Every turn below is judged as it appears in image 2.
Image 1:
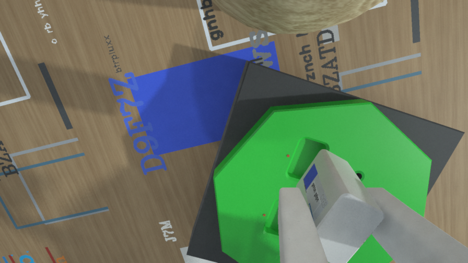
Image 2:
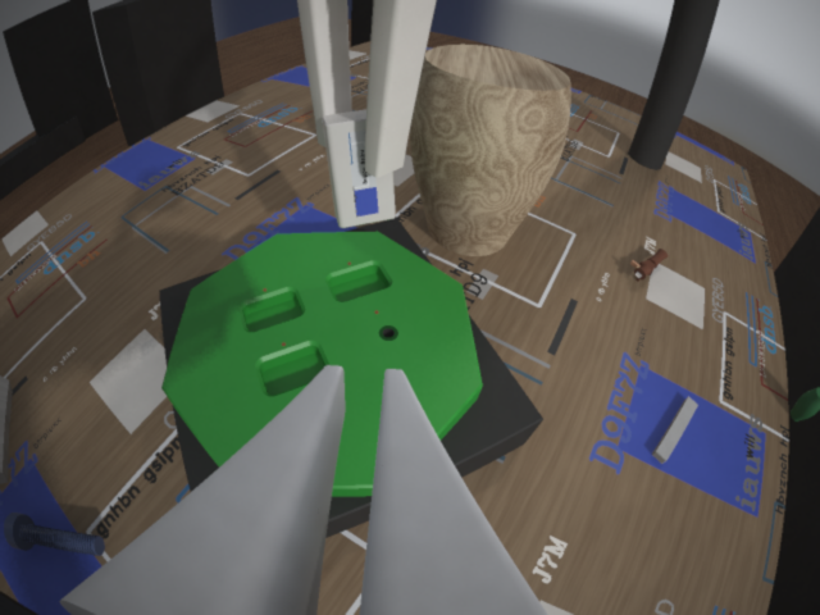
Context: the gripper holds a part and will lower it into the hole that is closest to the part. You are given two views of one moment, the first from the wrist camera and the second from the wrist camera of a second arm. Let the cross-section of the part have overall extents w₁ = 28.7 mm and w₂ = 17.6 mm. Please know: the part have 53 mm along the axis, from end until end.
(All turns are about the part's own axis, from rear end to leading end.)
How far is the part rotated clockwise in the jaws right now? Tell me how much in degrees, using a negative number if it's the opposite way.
28

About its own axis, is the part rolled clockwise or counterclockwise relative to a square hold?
Clockwise
